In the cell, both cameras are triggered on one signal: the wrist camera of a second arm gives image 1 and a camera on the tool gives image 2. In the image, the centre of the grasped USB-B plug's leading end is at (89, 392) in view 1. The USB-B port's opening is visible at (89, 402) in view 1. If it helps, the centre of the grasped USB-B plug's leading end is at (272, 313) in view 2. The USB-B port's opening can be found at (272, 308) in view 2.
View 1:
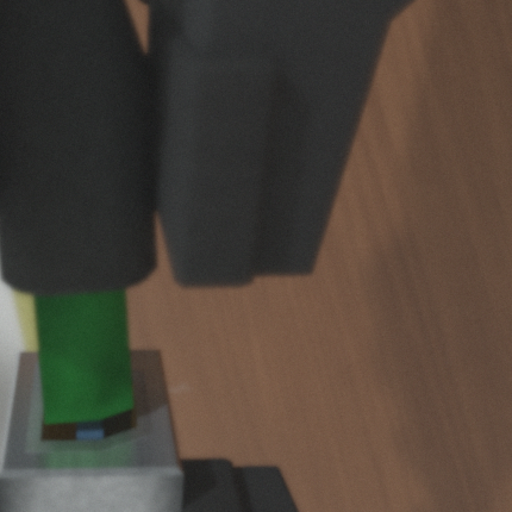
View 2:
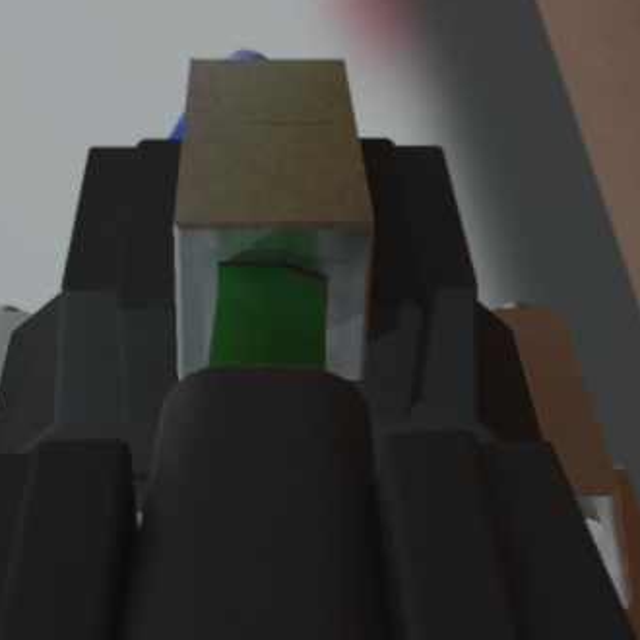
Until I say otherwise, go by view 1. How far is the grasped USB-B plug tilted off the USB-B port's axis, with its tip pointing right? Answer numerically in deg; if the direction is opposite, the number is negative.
3

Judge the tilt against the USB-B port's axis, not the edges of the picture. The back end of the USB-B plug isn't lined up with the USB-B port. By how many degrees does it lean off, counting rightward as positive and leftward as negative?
-3°

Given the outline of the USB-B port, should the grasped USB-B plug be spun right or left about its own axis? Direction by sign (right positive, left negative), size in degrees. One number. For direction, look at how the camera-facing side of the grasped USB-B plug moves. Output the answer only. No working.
-1

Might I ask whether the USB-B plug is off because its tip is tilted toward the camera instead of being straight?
Yes

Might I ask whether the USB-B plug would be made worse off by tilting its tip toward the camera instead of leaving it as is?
Yes
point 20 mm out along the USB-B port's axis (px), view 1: (87, 191)
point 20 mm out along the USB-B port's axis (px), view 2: (282, 569)
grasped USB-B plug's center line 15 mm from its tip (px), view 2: (264, 475)
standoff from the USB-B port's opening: 0.08 cm
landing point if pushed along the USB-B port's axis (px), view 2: (272, 305)
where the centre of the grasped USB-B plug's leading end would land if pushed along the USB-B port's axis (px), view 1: (89, 399)

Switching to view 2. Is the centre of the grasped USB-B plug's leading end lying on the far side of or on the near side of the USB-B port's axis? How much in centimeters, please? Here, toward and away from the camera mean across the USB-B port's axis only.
near side, 0.03 cm

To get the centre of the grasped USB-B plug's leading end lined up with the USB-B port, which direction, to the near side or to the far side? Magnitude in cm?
far side, 0.03 cm

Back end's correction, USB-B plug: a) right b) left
a
